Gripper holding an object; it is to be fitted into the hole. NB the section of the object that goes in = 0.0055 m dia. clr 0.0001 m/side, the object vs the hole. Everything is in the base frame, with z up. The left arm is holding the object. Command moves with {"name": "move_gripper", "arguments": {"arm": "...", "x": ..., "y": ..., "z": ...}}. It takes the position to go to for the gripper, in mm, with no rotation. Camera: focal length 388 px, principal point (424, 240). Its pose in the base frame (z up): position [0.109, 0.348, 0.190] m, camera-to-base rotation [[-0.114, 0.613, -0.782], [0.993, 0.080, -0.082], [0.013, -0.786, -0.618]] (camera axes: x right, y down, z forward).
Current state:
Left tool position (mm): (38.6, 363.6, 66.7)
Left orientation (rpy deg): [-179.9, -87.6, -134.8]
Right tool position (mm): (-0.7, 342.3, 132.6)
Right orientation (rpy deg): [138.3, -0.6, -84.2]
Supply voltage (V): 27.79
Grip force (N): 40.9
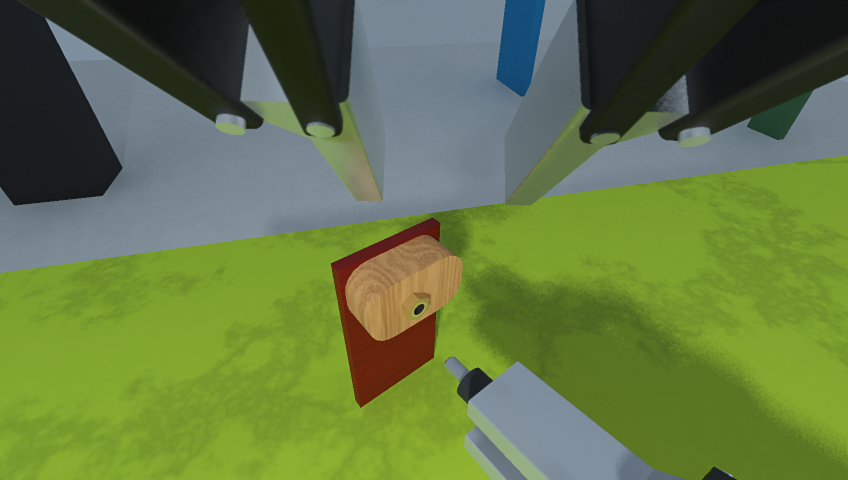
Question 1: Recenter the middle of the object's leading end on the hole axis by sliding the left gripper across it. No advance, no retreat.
{"name": "move_gripper", "arguments": {"arm": "left", "x": 33.7, "y": 368.5, "z": 66.8}}
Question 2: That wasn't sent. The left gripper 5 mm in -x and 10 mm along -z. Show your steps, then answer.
Now at (38.6, 363.6, 66.7)
Move by (-5.0, 0.0, -10.0)
x: 38.6 - 5.0 = 33.6
y: 363.6 + 0.0 = 363.6
z: 66.7 - 10.0 = 56.7
Answer: {"name": "move_gripper", "arguments": {"arm": "left", "x": 33.6, "y": 363.6, "z": 56.7}}
